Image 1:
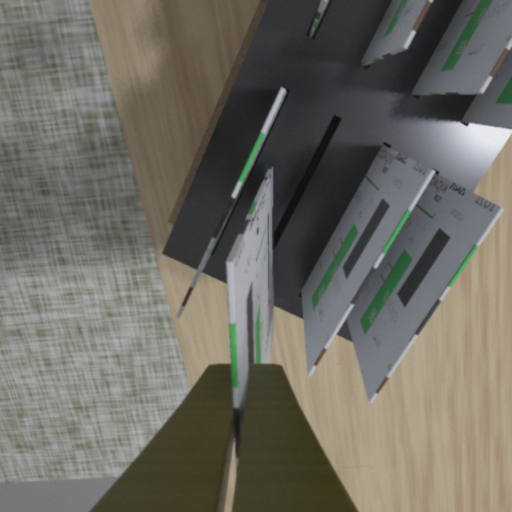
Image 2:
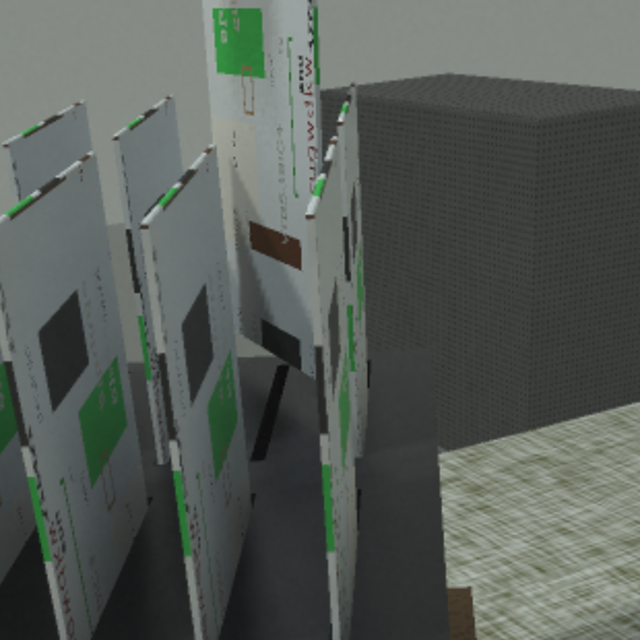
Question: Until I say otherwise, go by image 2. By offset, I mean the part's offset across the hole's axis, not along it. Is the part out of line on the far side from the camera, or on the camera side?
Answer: On the far side from the camera, 17.0 mm.

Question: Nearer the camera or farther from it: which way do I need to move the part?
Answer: Nearer the camera.

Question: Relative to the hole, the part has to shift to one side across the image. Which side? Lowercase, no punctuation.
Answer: left

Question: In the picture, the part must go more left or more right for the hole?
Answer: More left

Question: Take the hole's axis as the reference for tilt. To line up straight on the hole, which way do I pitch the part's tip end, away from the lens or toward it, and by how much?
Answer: Away from the lens, 1.6°

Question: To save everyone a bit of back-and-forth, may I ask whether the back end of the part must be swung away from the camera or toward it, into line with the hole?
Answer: Toward

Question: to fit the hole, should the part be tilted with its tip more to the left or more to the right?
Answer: right

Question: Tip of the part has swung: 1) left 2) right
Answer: 1
